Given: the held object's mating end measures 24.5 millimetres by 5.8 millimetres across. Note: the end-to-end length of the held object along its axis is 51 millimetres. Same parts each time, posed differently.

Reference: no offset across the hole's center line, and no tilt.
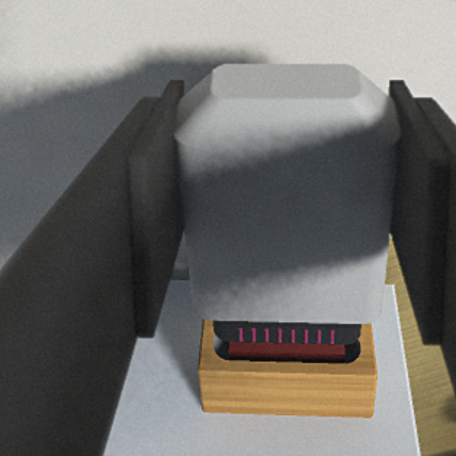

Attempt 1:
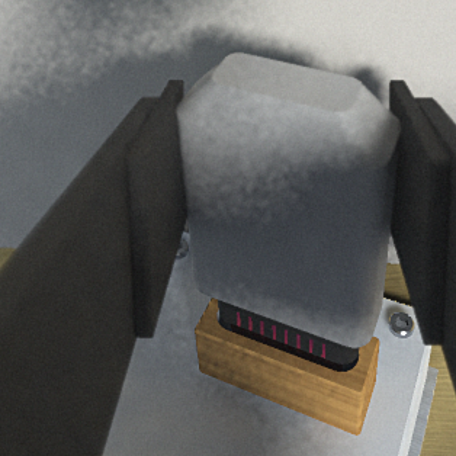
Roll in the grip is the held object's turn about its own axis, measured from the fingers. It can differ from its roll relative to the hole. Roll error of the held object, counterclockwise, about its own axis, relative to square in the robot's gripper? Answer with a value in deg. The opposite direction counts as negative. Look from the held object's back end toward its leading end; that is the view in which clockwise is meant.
-21
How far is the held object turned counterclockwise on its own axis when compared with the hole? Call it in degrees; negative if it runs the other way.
0
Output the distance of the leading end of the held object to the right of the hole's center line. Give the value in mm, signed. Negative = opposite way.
+0.2
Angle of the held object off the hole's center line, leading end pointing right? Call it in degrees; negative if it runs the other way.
0
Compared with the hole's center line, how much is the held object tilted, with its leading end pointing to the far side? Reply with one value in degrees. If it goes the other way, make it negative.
0
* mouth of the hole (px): (285, 334)
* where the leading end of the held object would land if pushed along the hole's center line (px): (286, 334)
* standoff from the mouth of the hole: 1.6 mm

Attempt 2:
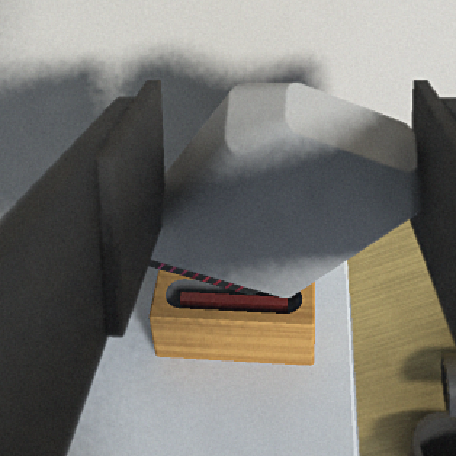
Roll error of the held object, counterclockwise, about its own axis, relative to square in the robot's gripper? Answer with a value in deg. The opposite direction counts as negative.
-4
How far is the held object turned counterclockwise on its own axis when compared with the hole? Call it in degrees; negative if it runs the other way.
+2
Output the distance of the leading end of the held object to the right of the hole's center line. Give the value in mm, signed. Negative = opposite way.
-5.6
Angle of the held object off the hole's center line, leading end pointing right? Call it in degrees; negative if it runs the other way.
-25
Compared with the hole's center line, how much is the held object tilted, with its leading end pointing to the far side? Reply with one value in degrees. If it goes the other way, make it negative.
+21
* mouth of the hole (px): (233, 295)
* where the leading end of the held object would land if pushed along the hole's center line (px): (202, 294)
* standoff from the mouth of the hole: 8.4 mm

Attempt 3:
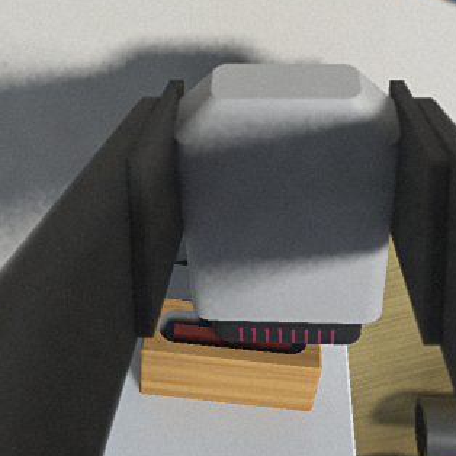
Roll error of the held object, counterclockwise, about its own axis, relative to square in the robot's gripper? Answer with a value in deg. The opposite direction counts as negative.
0
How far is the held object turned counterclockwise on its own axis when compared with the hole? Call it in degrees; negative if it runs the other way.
0
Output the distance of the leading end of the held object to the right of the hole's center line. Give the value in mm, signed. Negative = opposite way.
+8.6
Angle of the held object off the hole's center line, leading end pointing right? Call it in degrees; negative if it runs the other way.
+7
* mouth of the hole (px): (233, 331)
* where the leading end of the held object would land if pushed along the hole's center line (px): (285, 334)
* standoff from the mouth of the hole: 1.7 mm

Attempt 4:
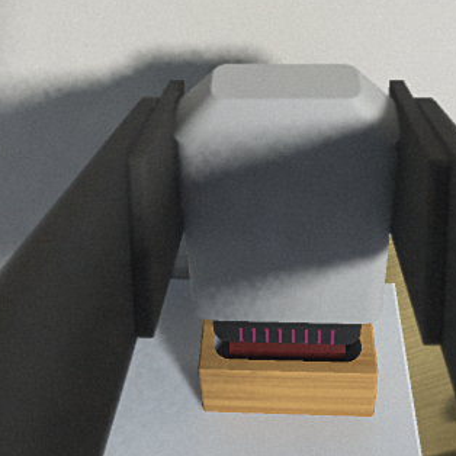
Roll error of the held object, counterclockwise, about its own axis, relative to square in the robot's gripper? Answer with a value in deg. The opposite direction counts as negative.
0
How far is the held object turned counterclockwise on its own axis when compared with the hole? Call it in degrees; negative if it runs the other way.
0
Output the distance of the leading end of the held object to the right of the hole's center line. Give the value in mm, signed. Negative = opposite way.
-0.1
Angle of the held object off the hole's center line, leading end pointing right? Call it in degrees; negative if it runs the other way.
0
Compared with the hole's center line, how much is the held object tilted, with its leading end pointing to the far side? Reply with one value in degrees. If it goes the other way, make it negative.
0
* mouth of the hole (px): (287, 343)
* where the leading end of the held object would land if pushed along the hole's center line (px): (286, 343)
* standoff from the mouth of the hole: 4.1 mm

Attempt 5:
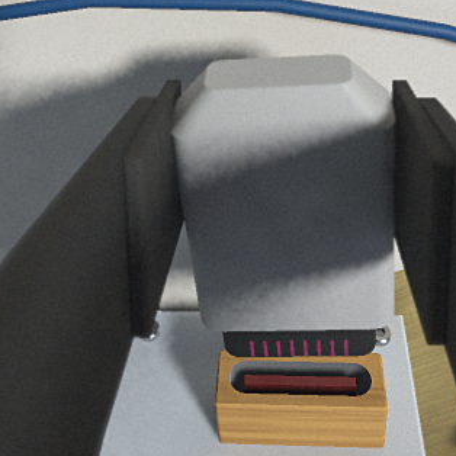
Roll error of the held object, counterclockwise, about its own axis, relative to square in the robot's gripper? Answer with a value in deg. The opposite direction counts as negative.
0
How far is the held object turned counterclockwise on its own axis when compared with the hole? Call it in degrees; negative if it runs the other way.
0
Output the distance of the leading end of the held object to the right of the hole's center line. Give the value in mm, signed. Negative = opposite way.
-0.1
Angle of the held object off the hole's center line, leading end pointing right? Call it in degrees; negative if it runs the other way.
+3
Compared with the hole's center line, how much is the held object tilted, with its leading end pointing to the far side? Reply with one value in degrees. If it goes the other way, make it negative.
-4
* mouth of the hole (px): (299, 377)
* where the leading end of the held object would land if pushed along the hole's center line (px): (299, 395)
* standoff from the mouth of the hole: 14.6 mm

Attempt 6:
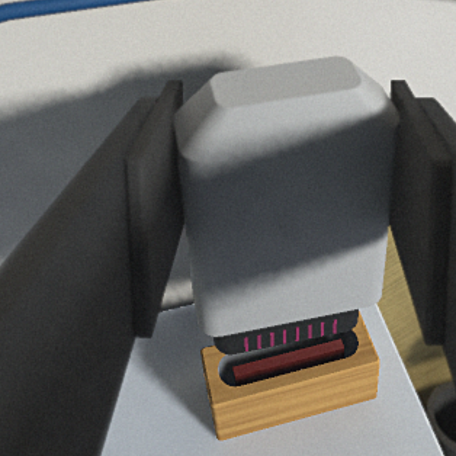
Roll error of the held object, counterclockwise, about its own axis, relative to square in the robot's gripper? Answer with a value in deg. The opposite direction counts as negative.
+14
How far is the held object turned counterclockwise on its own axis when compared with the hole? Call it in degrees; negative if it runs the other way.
-2
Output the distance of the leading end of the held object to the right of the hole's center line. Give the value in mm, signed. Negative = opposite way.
-0.2
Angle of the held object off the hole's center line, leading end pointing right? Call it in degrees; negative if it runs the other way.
-1
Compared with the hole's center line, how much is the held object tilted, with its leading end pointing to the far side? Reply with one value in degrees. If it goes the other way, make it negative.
-3
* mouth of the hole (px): (288, 354)
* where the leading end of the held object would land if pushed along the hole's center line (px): (287, 355)
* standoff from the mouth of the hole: 8.1 mm
